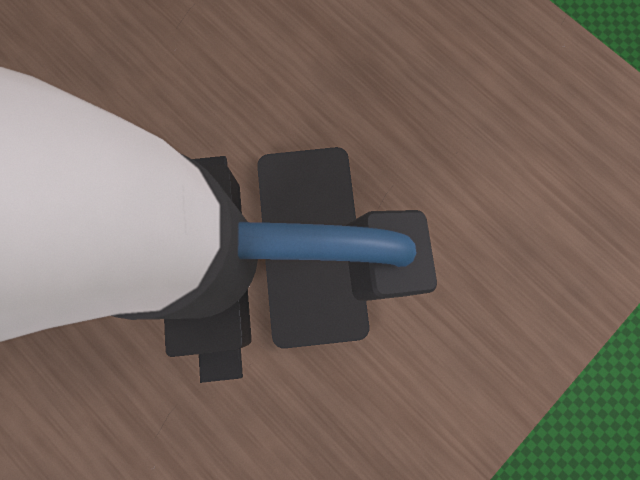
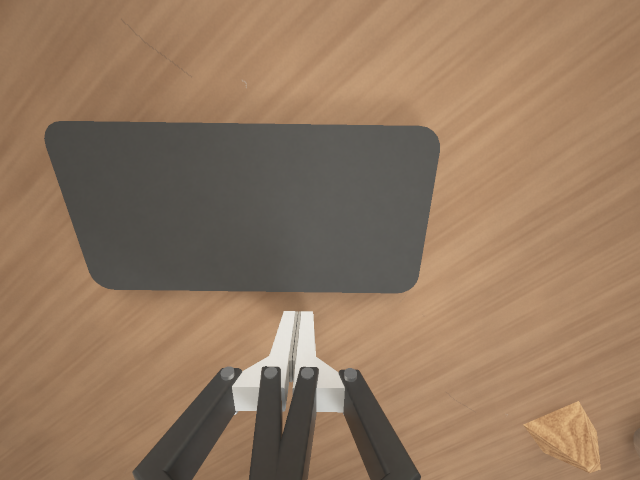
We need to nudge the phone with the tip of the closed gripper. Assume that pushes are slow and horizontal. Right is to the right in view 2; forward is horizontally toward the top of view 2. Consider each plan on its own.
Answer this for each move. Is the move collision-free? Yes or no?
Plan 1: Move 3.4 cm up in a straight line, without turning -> Yes
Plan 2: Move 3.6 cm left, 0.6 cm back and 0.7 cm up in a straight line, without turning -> Yes
